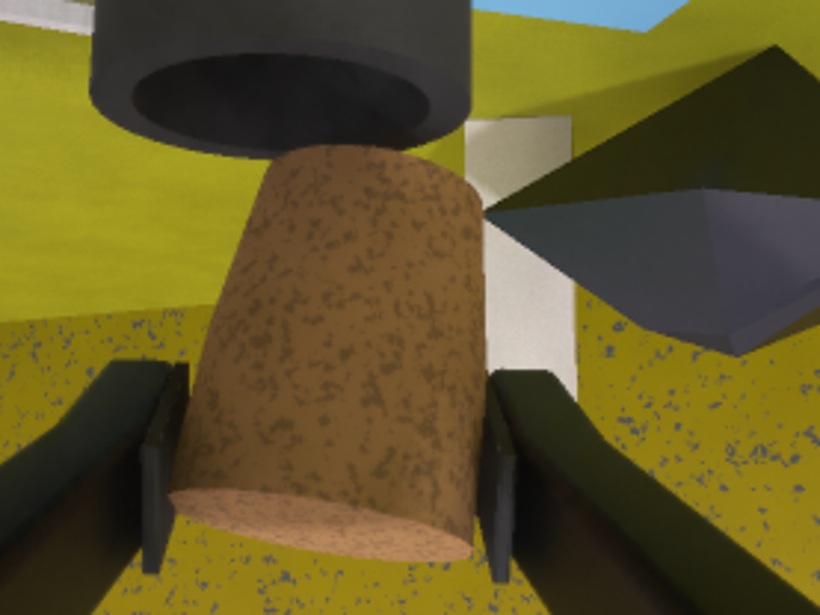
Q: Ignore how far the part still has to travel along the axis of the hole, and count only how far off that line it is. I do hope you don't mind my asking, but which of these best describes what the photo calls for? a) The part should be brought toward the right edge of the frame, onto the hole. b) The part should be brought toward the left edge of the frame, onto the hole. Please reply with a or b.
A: b
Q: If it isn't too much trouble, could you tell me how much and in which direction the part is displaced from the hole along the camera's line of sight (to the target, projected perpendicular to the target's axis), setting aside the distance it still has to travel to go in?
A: 12 mm away from the camera
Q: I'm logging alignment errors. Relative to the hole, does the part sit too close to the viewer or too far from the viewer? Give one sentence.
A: It sits too far from the viewer.
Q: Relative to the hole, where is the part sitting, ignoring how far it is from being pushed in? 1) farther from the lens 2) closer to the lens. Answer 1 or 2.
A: 1
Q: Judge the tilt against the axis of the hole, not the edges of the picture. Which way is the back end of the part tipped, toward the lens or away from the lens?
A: Toward the lens
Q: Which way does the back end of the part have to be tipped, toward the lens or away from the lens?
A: Away from the lens
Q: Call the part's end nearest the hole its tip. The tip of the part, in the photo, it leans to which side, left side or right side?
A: right
